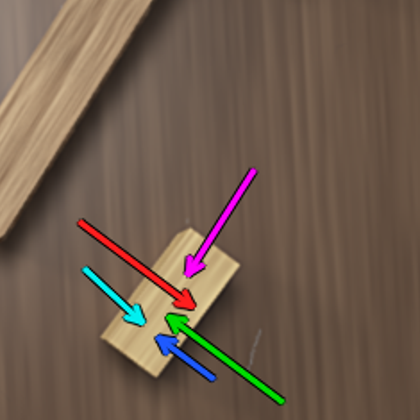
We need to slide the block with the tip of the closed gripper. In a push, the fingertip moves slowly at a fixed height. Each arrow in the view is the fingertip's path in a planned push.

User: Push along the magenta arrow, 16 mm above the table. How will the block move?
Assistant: It slides along with almost no turn.
